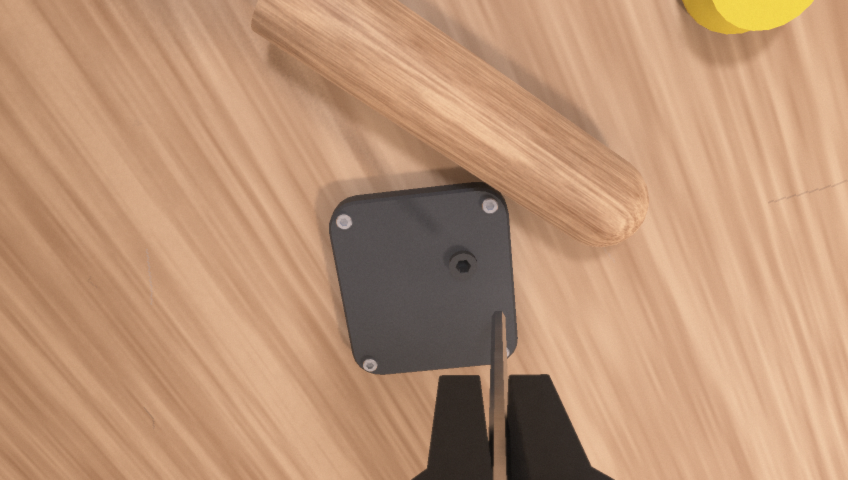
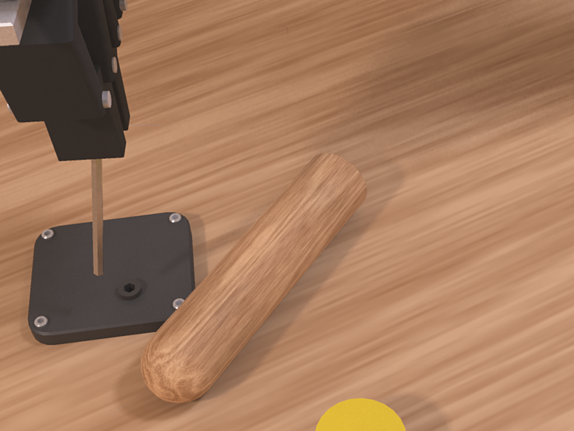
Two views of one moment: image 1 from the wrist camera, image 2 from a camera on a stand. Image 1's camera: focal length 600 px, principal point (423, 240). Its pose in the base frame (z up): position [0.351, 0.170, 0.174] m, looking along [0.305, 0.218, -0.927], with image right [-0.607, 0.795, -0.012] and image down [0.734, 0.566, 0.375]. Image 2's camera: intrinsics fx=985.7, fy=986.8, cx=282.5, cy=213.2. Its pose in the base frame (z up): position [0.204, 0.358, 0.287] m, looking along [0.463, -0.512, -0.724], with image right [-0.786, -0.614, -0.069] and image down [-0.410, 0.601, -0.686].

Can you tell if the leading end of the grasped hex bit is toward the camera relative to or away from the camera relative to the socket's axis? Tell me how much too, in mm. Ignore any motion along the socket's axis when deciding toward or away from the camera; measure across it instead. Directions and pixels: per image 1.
away, 7.7 mm

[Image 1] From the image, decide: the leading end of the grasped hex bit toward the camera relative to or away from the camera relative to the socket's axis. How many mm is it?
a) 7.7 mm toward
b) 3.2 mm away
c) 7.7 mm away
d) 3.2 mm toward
c

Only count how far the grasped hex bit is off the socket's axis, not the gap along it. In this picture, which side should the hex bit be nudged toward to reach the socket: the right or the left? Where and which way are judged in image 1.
It should be nudged toward the left.

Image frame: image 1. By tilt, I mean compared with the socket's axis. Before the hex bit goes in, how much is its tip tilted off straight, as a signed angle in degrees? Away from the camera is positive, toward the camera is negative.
+11°

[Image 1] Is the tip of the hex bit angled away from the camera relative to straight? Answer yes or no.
yes

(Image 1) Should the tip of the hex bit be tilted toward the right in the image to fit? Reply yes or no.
no

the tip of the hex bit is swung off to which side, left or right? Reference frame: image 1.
right
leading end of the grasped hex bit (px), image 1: (498, 316)
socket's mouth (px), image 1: (463, 266)
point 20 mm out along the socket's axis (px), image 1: (466, 297)
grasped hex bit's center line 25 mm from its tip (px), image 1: (498, 350)
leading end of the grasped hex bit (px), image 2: (98, 272)
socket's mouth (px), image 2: (129, 287)
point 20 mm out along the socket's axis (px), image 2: (119, 251)
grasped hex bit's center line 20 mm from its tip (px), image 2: (97, 229)
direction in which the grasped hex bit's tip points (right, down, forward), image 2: [-0.11, 0.76, 0.65]
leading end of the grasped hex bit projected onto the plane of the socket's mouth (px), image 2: (109, 307)
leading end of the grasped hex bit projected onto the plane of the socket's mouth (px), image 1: (491, 285)

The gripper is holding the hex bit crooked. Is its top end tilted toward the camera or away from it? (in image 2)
away
